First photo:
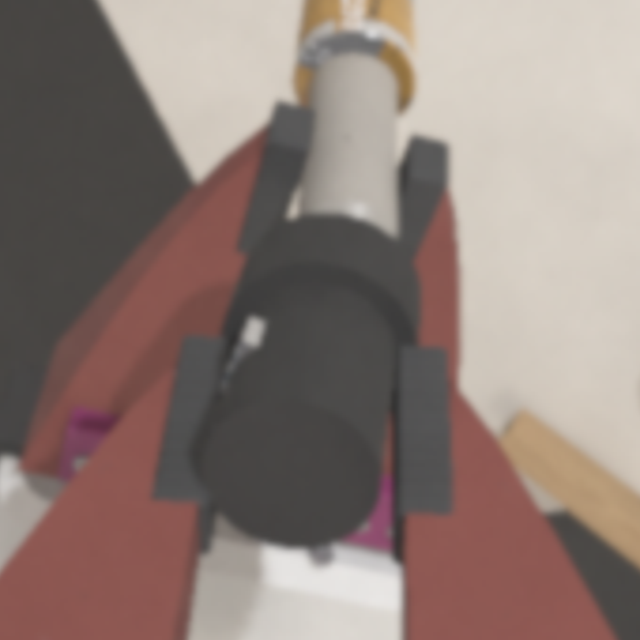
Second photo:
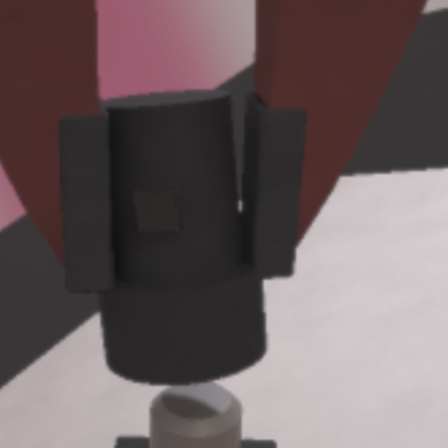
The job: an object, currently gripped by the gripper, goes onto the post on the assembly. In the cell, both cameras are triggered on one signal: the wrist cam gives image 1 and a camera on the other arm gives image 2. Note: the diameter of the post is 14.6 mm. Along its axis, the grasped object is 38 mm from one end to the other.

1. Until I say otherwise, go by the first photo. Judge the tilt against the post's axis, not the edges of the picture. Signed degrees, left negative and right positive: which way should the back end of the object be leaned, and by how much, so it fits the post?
+4°
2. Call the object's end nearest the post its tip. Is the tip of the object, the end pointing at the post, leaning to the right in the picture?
Yes
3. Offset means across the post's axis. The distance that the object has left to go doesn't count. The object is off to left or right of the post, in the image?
Left
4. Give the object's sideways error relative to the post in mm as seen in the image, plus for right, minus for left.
-2 mm
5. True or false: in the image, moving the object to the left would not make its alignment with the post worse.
False
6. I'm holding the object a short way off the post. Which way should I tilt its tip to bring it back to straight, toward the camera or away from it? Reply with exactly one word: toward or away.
toward
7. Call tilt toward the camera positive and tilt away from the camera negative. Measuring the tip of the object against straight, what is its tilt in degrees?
-12°
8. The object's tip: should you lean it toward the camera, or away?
toward
